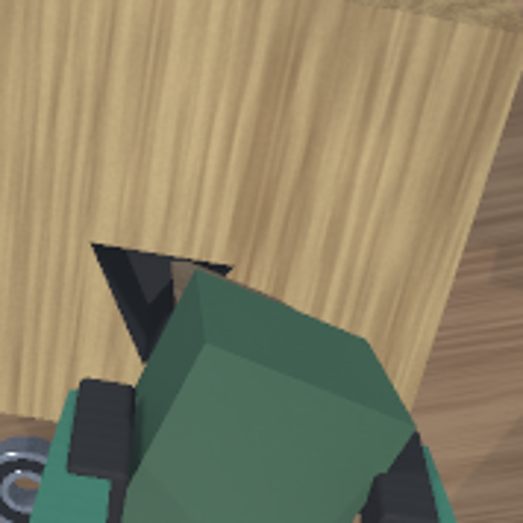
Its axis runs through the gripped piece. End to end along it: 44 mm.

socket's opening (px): [155, 293]
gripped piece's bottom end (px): [220, 303]
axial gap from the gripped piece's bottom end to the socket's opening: 27.0 mm
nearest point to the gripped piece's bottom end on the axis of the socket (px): [149, 375]
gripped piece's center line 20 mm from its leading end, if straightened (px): [221, 374]

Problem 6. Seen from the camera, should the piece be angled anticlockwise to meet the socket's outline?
Yes

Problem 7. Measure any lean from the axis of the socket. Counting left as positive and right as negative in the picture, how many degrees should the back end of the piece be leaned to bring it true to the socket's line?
5°

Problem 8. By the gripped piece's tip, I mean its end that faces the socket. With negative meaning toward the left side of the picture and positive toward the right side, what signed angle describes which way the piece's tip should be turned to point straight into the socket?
+5°

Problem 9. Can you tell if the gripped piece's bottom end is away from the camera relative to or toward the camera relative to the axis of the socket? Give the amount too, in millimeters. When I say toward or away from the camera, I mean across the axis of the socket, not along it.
toward, 11.9 mm

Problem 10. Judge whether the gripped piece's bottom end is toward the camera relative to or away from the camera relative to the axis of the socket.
toward

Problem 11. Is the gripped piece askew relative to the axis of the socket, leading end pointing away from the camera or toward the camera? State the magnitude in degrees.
toward, 1°
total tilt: 5°
